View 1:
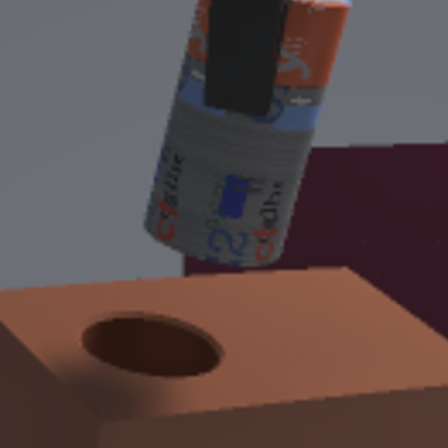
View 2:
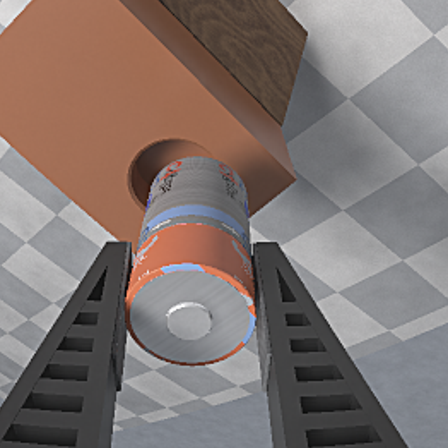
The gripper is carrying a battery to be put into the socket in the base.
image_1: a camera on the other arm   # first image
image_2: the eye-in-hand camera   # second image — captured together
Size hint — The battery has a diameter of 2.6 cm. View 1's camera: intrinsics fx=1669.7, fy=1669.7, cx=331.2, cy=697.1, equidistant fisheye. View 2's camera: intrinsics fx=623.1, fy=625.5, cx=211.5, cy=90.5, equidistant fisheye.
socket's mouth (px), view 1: x=150, y=343
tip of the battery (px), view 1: x=211, y=239
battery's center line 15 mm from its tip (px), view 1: x=231, y=164
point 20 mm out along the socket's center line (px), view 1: x=168, y=249
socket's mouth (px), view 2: x=174, y=181
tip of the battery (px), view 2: x=198, y=200
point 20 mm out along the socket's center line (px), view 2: x=172, y=215
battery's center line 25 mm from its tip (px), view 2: x=194, y=251
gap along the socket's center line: 26.8 mm
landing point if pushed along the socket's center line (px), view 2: x=197, y=156
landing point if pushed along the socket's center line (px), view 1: x=185, y=367
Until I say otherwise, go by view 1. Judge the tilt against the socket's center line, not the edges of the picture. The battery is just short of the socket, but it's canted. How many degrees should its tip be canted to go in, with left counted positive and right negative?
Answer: -2°
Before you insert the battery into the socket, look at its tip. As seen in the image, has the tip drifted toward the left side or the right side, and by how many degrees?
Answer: The left side, 2 degrees
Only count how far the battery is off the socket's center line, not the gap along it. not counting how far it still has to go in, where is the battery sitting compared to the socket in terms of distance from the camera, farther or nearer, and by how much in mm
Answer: nearer, 8.4 mm
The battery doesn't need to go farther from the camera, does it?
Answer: Yes, it does.
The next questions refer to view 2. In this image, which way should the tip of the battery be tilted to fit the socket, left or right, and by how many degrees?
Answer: Left, 2 degrees
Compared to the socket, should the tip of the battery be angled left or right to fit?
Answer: Left.
